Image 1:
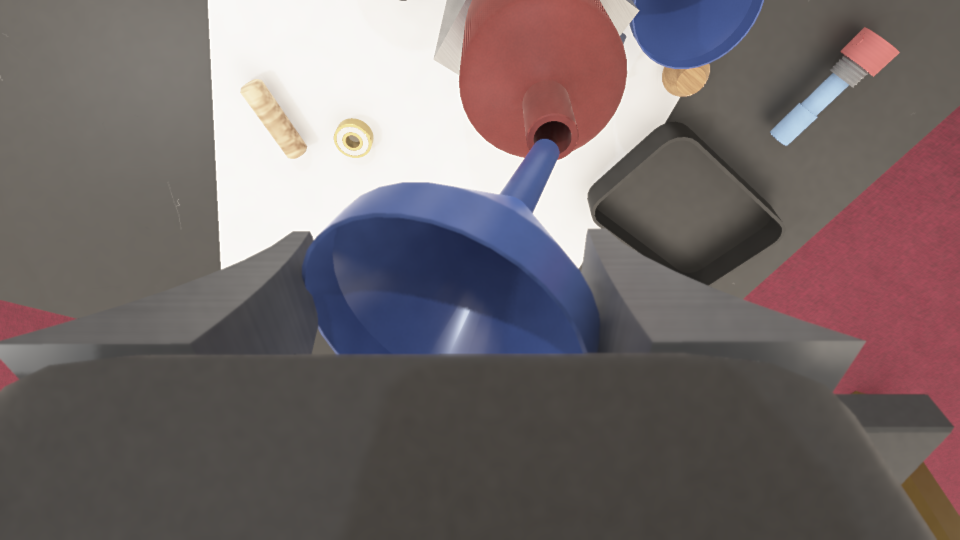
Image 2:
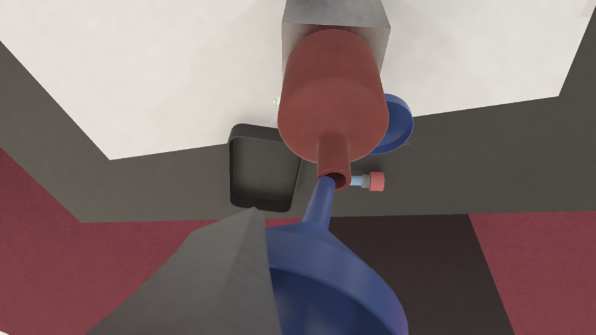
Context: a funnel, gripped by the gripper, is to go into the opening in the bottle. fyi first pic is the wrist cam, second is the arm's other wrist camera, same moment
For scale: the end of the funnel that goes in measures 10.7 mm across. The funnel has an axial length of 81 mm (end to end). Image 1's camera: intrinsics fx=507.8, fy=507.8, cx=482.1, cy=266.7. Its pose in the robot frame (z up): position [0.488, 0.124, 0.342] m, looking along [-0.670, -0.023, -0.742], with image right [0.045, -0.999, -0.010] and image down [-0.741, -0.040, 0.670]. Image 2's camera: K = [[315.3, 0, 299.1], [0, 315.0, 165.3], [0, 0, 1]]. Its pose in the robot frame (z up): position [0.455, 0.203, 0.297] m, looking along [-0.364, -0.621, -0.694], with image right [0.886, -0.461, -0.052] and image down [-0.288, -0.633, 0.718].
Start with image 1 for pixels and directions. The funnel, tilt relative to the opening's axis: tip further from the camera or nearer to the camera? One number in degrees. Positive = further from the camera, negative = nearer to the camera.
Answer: +5

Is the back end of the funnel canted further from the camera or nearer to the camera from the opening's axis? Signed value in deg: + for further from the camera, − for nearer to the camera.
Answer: -5

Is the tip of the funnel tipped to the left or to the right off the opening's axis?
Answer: Right

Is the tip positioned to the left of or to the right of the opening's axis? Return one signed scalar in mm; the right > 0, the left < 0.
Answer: -2.7

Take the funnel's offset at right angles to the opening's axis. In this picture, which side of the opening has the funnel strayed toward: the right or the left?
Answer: It has strayed toward the left.

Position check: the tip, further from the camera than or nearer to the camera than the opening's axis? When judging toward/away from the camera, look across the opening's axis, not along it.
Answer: Further
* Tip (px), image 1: (545, 151)
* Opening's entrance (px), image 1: (552, 138)
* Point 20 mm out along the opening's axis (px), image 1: (559, 173)
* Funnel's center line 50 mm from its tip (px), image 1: (490, 248)
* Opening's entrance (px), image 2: (334, 180)
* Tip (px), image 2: (326, 184)
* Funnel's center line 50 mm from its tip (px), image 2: (304, 263)
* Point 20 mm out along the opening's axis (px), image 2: (335, 216)
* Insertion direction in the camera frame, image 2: [0.05, -0.72, 0.69]
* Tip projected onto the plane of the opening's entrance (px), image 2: (326, 180)
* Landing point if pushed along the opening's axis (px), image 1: (545, 147)

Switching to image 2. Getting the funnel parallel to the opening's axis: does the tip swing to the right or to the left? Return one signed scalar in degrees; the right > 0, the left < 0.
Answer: -8
